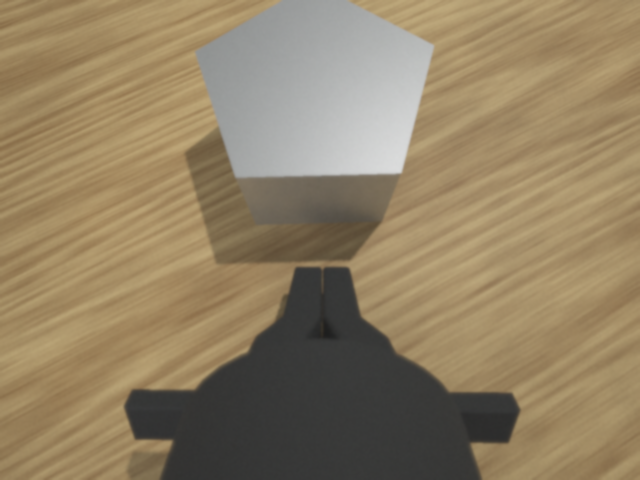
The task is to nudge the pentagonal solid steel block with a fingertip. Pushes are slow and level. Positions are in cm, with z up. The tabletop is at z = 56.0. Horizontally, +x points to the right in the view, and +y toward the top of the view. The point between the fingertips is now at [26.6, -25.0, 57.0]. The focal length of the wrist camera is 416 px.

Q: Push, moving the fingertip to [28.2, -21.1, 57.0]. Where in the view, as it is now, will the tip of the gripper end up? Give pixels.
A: [363, 190]

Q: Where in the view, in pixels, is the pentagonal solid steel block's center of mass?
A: [316, 117]

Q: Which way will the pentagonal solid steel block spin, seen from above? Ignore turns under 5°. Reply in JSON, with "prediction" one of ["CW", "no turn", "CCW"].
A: {"prediction": "CCW"}
